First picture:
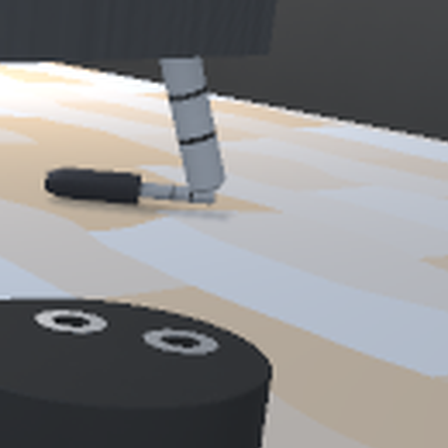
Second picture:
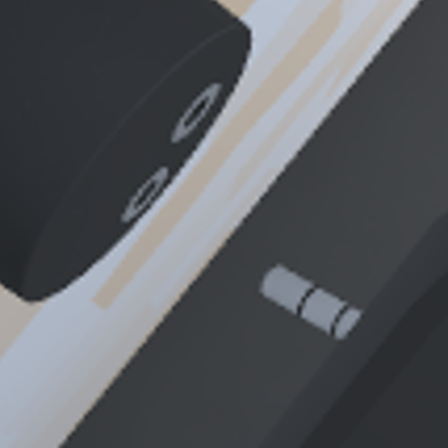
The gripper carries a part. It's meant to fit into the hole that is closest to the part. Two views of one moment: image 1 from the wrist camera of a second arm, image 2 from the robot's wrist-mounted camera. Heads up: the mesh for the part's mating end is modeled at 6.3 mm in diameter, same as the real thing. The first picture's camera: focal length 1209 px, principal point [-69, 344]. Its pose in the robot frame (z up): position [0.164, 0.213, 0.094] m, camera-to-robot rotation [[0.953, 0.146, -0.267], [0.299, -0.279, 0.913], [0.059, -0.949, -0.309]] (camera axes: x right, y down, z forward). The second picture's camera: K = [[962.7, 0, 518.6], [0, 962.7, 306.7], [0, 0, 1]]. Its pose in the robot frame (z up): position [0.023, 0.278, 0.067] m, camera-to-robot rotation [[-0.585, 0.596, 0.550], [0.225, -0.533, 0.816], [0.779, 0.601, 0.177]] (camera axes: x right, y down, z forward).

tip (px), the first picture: [207, 188]
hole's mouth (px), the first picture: [180, 341]
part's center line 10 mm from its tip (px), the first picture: [195, 132]
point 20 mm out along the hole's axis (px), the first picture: [195, 229]
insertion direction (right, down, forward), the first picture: [-0.06, 0.95, 0.31]
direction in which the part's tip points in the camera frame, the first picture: [0.29, 0.88, 0.38]
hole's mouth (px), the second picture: [145, 194]
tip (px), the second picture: [268, 278]
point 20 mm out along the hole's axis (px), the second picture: [235, 260]
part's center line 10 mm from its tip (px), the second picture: [311, 303]
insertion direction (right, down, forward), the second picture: [-0.78, -0.60, -0.18]
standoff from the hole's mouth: 2.67 cm
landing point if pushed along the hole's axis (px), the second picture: [150, 191]
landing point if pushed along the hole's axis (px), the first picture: [188, 338]

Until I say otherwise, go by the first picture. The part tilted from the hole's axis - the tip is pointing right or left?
right

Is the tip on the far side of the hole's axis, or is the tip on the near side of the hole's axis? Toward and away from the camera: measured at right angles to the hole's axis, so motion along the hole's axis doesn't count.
far side

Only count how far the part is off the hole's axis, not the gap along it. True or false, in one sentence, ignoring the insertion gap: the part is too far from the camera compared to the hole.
True, it is too far from the camera.

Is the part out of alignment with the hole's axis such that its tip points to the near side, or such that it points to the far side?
far side

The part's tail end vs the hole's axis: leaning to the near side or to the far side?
near side
